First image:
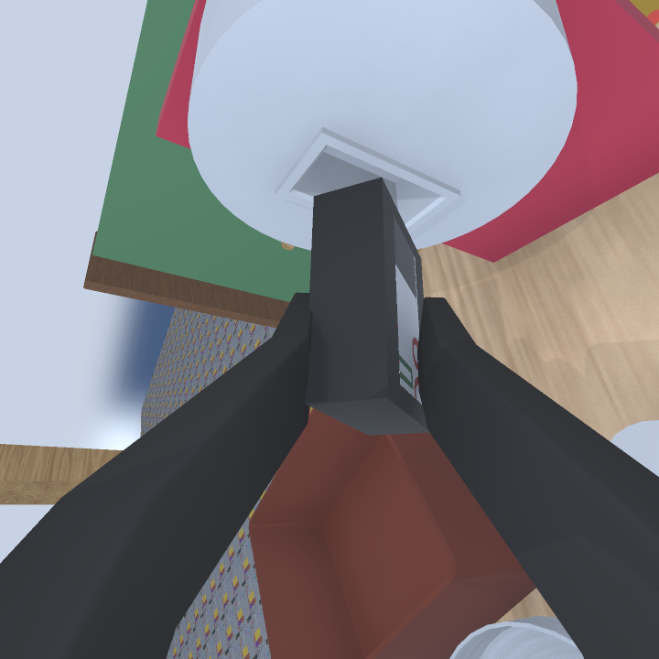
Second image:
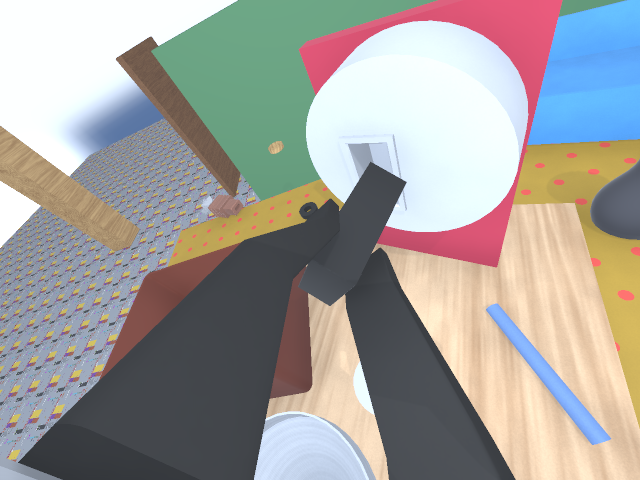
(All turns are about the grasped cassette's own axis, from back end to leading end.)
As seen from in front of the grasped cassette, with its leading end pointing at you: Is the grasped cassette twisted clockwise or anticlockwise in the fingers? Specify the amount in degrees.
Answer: 23.1° clockwise

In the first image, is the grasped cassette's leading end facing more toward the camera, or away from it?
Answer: Away
